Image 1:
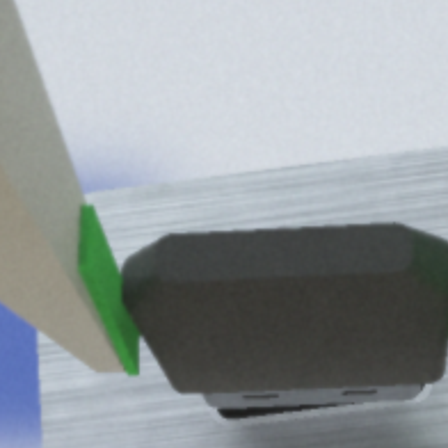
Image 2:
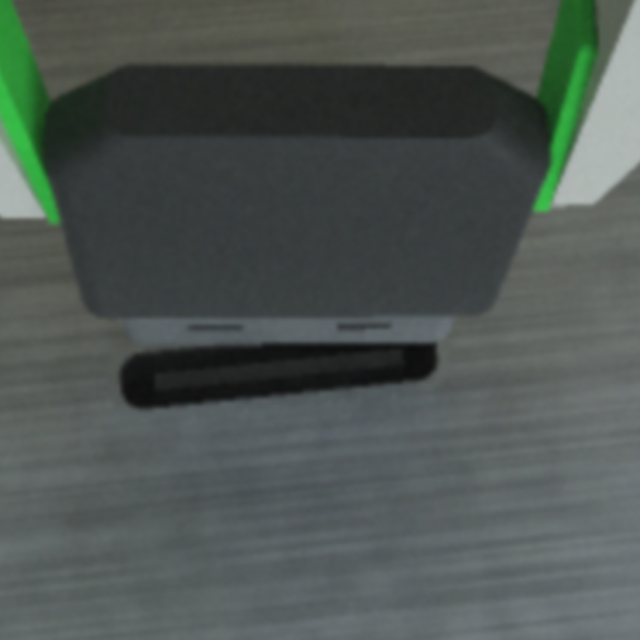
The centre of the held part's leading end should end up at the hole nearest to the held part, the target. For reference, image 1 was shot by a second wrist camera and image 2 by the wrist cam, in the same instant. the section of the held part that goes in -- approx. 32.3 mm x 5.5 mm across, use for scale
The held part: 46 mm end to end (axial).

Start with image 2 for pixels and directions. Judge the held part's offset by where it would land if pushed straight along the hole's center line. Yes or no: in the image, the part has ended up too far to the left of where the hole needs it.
No

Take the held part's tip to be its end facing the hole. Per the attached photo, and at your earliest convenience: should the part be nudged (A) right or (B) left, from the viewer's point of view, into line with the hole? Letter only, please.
B

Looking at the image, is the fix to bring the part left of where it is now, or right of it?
The fix is to bring it left.

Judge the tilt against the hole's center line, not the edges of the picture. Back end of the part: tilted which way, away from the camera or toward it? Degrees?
Away from the camera, 2°

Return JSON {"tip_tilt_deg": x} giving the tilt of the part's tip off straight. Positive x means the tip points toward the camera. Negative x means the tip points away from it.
{"tip_tilt_deg": 2}

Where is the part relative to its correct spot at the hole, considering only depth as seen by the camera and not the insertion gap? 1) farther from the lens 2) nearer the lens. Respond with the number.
1

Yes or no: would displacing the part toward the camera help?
Yes

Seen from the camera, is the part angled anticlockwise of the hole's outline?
No

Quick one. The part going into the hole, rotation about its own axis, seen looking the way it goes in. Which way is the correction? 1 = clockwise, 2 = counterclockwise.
2

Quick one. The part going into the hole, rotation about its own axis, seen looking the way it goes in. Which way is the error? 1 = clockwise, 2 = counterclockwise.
1
